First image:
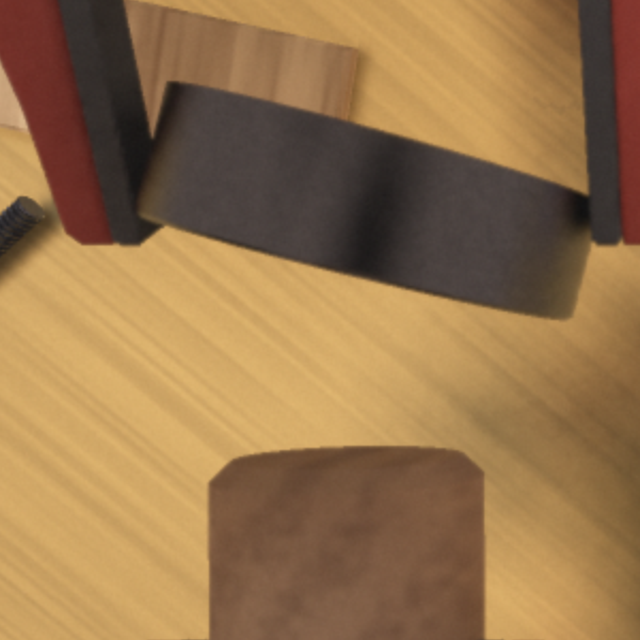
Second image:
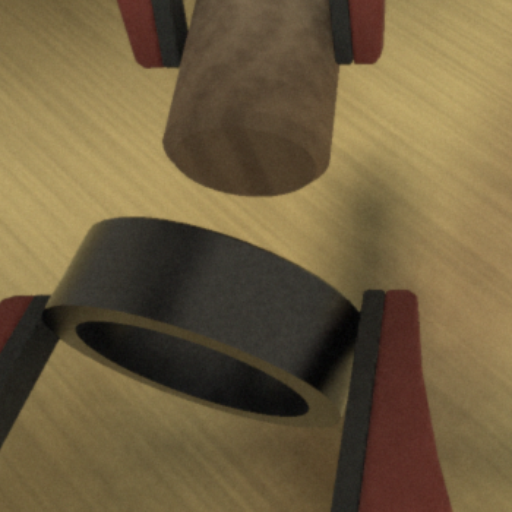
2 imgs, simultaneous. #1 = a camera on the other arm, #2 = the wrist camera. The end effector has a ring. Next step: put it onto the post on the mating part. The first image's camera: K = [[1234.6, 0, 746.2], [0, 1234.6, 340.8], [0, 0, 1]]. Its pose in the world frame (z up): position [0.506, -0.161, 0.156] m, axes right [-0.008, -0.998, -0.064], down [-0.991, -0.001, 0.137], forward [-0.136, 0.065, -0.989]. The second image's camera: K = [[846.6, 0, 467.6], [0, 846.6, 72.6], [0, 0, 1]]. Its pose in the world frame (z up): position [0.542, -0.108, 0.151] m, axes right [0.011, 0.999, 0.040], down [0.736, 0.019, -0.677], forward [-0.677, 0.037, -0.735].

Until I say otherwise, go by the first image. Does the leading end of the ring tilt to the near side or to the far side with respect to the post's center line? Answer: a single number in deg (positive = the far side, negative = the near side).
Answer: 5
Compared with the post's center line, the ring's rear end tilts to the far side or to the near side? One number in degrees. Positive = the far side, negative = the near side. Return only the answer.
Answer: -5
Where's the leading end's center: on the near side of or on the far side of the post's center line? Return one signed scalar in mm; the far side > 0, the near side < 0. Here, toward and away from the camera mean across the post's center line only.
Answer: 2.4
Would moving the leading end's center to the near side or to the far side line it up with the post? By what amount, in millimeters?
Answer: 2.4 mm to the near side
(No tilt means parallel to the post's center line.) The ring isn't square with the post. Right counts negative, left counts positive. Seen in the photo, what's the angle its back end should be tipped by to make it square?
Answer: 14°
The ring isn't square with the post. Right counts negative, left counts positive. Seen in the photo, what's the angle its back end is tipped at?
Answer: -14°
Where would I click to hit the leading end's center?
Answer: (364, 268)
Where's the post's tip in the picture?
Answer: (350, 456)
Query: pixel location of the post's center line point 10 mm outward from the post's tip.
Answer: (349, 311)
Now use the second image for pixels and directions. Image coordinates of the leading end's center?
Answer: (230, 288)
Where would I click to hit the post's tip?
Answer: (245, 164)
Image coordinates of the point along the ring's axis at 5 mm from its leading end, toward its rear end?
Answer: (210, 334)
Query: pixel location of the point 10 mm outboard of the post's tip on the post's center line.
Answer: (231, 249)
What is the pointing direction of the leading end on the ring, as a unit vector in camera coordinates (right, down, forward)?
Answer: [0.25, -0.78, 0.57]
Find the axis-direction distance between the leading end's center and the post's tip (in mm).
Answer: 13.1
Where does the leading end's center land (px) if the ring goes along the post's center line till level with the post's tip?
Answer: (248, 175)
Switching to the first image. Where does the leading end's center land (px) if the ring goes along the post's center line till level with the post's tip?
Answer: (365, 452)
